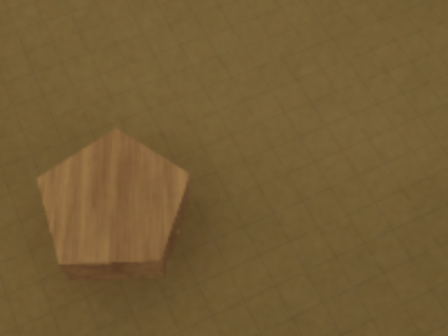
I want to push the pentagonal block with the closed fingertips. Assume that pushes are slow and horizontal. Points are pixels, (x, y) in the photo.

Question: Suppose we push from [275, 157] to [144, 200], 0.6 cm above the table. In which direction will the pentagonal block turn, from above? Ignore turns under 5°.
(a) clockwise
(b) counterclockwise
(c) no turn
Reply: c
